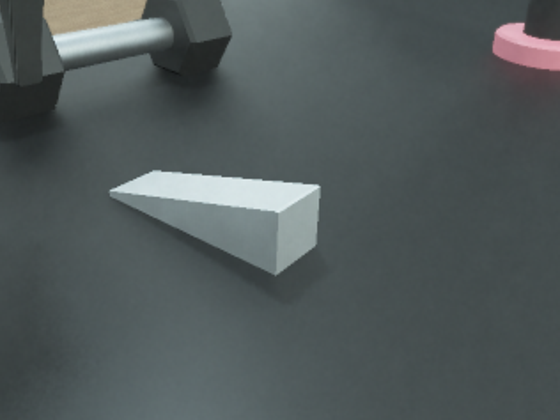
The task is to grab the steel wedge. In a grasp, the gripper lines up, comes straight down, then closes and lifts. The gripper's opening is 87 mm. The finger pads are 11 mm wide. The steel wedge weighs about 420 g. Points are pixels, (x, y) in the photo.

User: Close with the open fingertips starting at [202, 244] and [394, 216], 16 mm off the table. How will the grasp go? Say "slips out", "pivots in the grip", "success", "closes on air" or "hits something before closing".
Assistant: slips out
